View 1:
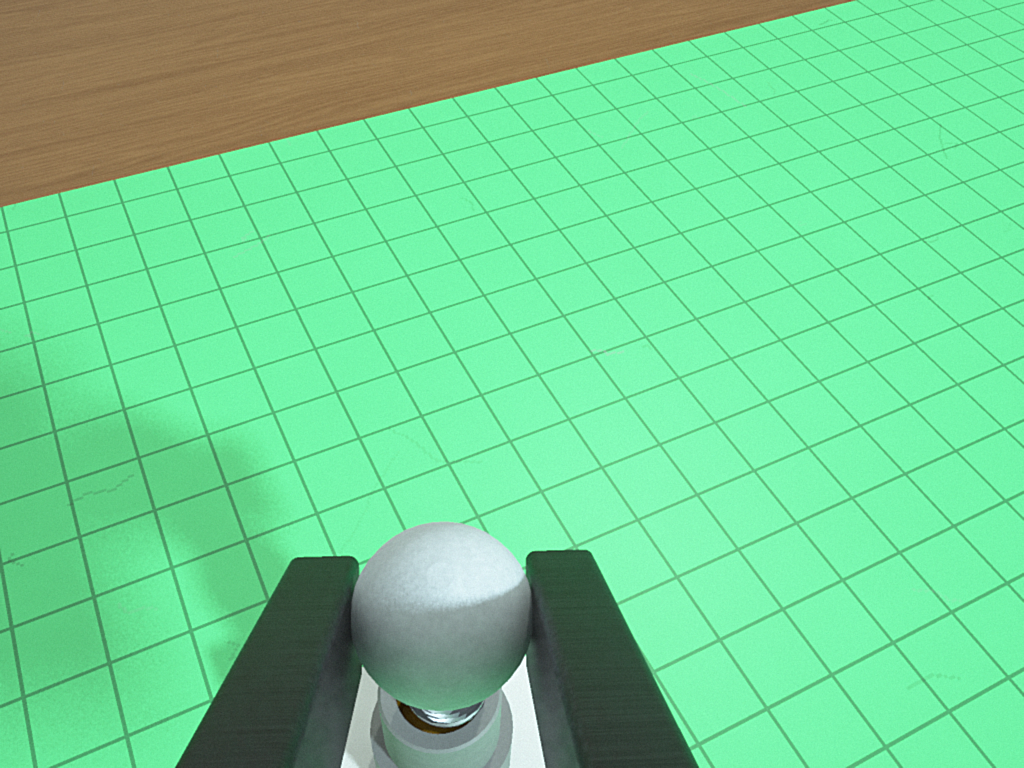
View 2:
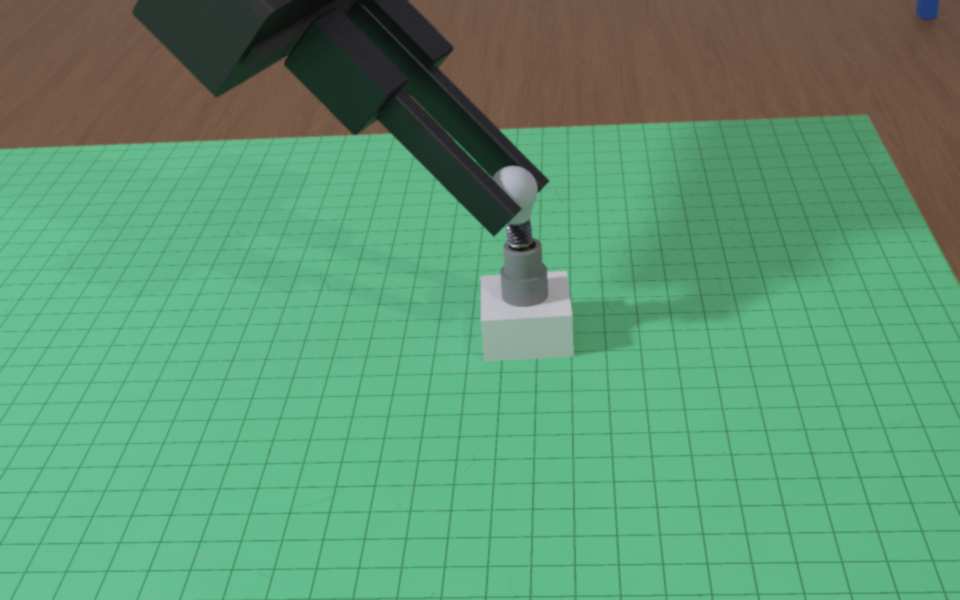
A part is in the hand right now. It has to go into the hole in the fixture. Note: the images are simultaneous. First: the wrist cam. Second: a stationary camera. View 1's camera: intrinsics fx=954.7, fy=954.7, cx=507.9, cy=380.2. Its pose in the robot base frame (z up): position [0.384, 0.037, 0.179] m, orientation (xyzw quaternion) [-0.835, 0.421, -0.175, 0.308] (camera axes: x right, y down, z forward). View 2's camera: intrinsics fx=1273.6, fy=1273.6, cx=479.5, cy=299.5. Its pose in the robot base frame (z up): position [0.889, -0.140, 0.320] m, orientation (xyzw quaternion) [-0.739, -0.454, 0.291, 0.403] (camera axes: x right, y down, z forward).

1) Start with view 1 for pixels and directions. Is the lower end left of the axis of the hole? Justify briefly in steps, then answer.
Lower end at (446, 686), hole at (440, 689)
Gap along the axis ≈ 1.9 mm
Pushed straight in, it lands at (446, 691)
Its miss has a component of 6.5 px right
Scale that way ≈ 7.1 px/mm
Offset = 6.5 / 7.1 = 0.9 mm
Answer: no

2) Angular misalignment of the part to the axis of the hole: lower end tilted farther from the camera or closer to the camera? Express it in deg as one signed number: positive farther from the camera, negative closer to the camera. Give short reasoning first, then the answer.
Lower end at (446, 686)
30 mm back along its center line: (441, 598)
If it were straight, that would be at (442, 577)
The difference has a component of 20.9 px closer to the camera
At about 7.73 px/mm, that's 20.9 / 7.73 = 2.7 mm
Its back end leans asin(2.7 / 30) = 5° that way, so its lower end points farther from the camera
Answer: 5
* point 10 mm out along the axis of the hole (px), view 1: (438, 658)
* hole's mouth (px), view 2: (522, 245)
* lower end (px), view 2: (520, 242)
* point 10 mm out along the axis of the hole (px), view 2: (521, 225)
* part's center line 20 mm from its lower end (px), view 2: (514, 202)
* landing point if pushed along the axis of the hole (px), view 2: (520, 246)

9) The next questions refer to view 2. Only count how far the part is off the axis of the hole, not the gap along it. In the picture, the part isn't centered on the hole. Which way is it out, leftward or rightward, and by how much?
Leftward, 0.7 mm

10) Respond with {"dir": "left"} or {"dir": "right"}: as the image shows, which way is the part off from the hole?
{"dir": "left"}
